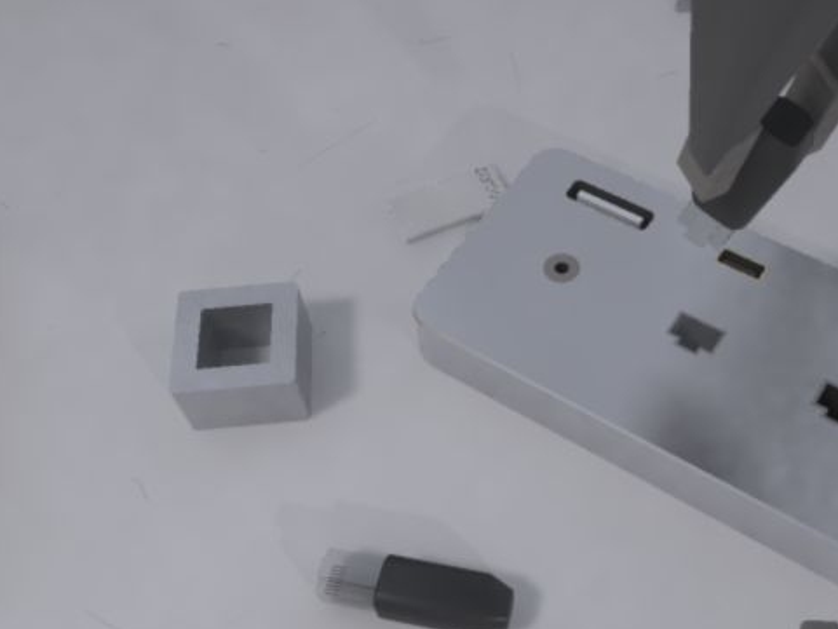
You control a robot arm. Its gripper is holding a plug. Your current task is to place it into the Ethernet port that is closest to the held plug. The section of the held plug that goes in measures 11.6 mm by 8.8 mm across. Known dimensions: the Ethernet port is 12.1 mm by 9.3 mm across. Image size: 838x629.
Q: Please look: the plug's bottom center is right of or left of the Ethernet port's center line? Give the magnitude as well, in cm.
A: Left, 0.34 cm
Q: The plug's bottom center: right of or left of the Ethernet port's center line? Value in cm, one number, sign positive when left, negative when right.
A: 0.34
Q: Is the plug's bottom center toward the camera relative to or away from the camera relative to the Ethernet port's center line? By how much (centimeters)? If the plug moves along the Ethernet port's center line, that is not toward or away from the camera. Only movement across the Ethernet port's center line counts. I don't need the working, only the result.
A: Away, 0.12 cm
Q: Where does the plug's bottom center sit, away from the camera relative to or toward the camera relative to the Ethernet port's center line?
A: Away
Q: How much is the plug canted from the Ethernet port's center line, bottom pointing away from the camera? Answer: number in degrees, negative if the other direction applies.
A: 13.2
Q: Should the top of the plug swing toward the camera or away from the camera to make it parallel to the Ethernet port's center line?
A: Away
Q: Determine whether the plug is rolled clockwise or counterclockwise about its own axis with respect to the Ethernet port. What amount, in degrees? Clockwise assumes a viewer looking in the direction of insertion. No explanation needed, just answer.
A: Clockwise, 2.4°
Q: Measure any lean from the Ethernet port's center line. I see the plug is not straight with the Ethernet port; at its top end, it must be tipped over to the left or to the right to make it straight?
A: It must be tipped to the left.
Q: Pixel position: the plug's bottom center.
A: (704, 225)
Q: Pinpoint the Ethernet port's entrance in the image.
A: (696, 332)
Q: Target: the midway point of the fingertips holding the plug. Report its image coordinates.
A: (749, 155)
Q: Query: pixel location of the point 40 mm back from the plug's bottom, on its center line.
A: (772, 138)
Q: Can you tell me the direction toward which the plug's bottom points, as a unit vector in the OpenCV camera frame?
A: [-0.13, 0.25, 0.96]
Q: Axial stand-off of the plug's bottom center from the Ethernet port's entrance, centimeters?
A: 4.02 cm
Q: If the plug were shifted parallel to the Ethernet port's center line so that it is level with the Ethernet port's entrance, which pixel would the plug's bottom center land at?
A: (684, 326)
